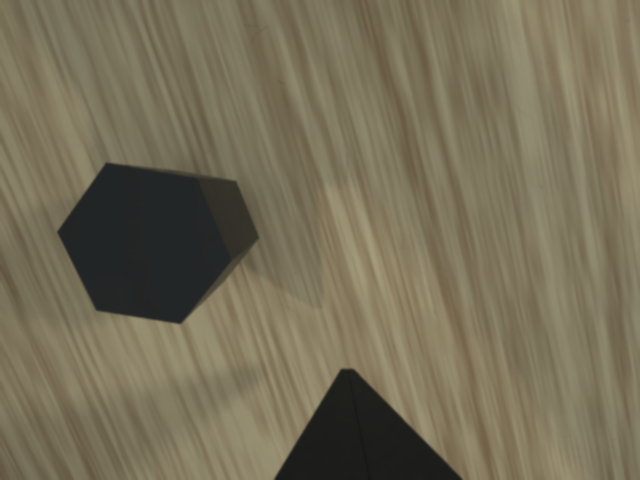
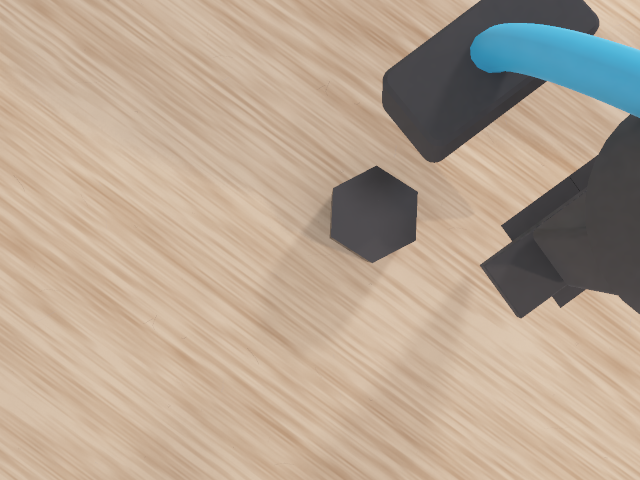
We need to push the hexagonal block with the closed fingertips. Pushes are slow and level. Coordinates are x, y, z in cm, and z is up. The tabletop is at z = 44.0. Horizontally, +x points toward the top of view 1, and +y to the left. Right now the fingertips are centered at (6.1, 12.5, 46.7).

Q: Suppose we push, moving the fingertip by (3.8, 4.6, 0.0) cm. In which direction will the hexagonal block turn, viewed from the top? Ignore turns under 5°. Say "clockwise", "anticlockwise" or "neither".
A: neither

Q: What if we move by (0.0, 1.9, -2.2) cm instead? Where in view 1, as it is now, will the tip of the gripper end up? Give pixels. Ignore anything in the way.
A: (295, 345)

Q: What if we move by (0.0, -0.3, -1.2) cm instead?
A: (353, 358)
